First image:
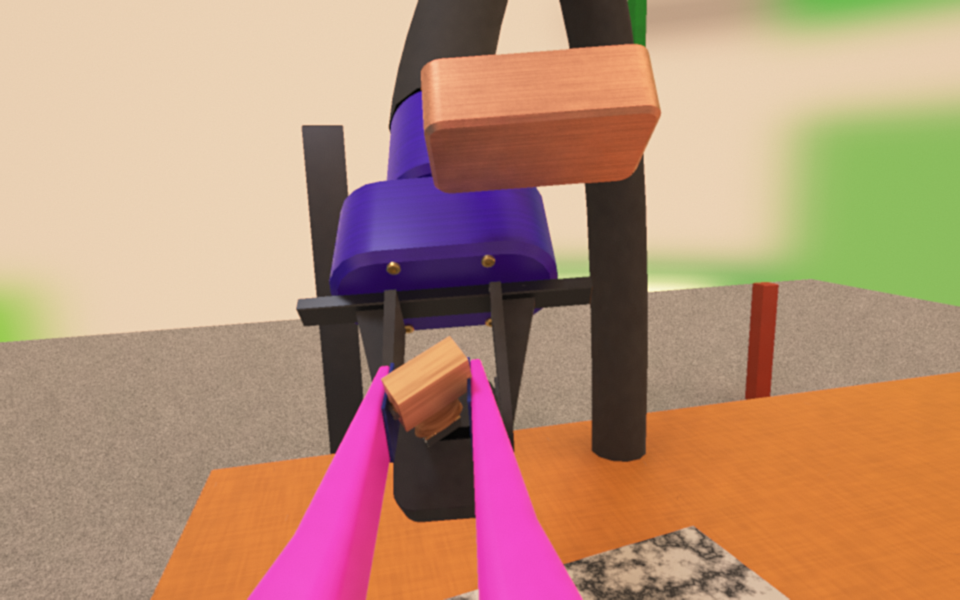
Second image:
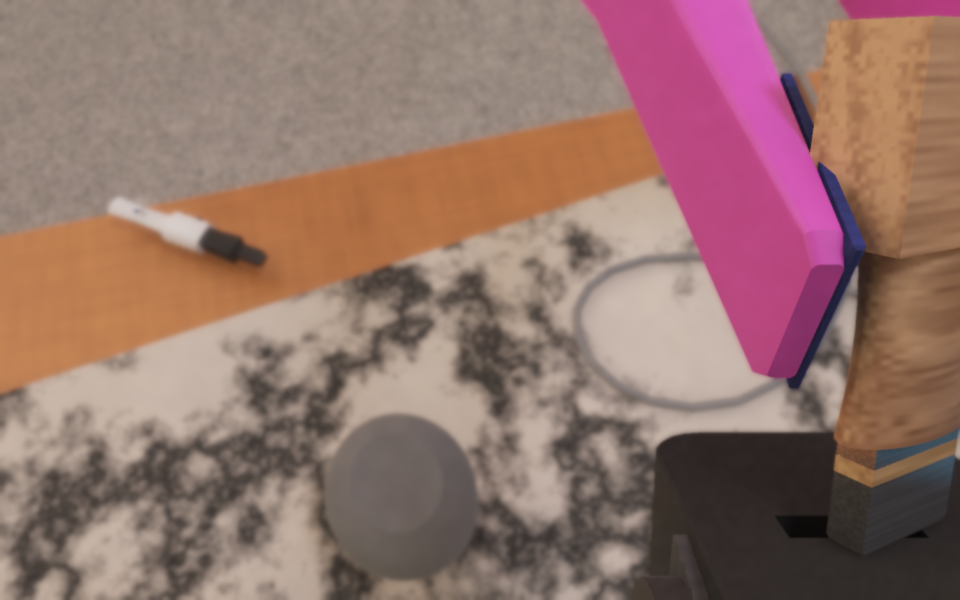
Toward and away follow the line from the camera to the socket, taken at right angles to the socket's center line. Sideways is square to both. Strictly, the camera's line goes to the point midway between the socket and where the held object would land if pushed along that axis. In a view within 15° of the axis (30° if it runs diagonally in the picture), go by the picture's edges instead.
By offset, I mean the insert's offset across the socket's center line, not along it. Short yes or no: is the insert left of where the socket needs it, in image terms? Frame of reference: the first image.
Yes
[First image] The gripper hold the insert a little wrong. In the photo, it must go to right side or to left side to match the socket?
Right side
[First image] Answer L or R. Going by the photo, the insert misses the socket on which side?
L
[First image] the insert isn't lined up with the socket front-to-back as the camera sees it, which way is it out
back, away from the camera
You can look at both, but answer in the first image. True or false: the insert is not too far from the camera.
False
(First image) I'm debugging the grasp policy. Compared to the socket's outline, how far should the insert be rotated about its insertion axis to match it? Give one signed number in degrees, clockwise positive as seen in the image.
31°
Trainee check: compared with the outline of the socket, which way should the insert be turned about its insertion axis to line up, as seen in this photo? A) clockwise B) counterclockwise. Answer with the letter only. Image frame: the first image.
A
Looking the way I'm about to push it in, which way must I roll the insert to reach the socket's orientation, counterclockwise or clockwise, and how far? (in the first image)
Clockwise, 31°.
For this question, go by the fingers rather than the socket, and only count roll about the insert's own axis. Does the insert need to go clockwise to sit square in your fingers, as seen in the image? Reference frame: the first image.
Yes
